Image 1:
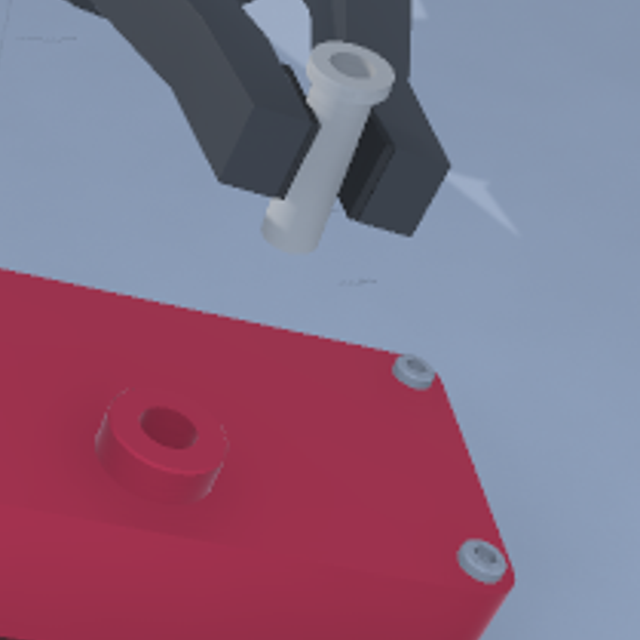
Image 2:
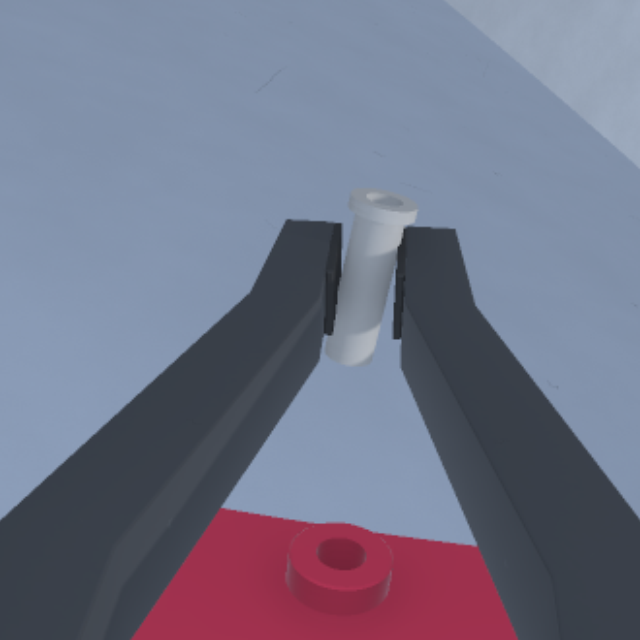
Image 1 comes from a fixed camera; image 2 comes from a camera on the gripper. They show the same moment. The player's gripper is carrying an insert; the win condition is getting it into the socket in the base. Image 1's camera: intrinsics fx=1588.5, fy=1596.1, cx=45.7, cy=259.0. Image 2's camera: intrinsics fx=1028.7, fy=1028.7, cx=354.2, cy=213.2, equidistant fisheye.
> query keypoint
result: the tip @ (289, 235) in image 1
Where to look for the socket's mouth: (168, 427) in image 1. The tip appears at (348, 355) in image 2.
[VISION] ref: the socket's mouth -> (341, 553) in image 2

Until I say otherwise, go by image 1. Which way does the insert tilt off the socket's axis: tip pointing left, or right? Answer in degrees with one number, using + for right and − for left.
+3

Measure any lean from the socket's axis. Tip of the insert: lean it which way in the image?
Left

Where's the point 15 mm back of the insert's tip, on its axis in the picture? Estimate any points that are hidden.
(325, 138)

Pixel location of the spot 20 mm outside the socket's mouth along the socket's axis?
(217, 316)

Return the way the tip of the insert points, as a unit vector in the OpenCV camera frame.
[-0.19, 0.76, 0.62]

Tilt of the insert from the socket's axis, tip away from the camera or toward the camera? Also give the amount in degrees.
6 degrees away

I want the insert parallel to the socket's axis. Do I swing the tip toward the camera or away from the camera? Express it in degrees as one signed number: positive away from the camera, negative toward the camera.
-6

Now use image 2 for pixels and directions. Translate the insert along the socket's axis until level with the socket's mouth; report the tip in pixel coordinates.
(324, 538)

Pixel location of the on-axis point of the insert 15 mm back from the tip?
(369, 265)

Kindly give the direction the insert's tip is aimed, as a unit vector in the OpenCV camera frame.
[-0.21, 0.93, 0.30]

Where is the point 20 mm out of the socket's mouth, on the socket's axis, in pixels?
(355, 458)

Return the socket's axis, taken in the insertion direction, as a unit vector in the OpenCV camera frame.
[-0.11, 0.92, 0.36]

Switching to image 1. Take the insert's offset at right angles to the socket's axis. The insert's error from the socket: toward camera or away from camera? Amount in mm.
Toward camera, 1.9 mm.

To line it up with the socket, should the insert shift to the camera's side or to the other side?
the other side

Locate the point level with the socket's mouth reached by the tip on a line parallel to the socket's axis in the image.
(193, 447)

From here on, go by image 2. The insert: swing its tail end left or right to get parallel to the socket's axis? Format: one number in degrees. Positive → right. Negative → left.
-5
